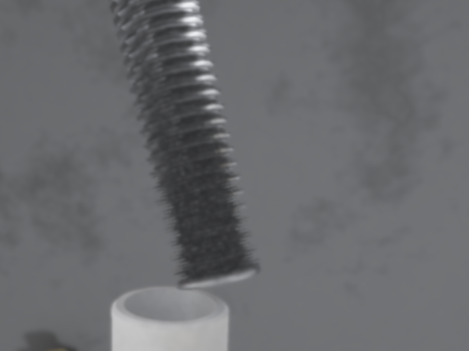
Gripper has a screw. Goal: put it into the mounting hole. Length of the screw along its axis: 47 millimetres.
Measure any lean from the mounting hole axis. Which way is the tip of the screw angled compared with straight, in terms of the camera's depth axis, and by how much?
Toward the camera, 13°
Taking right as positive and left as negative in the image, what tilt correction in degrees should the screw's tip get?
-14°
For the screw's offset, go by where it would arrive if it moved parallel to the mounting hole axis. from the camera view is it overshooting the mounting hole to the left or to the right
to the right
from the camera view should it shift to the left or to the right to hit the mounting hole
to the left
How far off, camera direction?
1.6 mm too close to the camera.
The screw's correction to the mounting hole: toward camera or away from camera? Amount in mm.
Away from camera, 1.6 mm.
